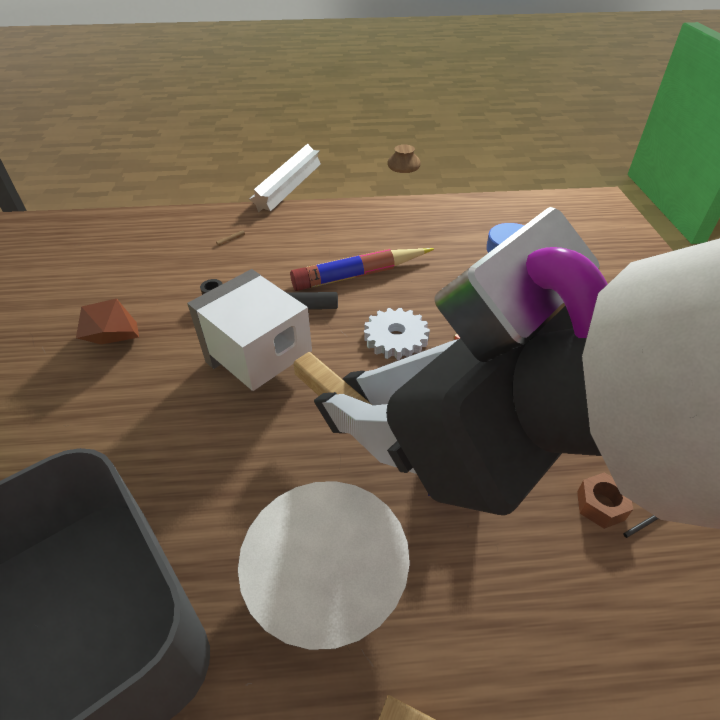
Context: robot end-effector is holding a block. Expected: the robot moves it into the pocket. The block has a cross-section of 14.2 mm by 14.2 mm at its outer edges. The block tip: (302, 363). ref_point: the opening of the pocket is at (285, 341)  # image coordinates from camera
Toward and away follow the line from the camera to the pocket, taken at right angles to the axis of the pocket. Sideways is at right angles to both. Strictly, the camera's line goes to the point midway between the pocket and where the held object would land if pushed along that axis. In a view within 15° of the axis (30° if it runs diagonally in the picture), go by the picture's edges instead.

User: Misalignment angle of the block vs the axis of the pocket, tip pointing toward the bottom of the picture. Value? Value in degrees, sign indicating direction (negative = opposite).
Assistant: -3
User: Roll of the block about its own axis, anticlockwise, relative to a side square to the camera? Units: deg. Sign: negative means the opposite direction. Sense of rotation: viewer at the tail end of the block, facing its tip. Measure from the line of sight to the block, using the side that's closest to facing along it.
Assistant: -27
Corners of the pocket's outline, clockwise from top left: (274, 338), (294, 325), (296, 343), (277, 356)
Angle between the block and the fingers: 44°
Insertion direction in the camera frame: [-0.72, -0.49, 0.49]
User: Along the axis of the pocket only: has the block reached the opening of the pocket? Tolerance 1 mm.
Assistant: No
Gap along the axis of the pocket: 22.3 mm
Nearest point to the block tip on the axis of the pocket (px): (307, 357)
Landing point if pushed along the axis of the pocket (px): (280, 346)
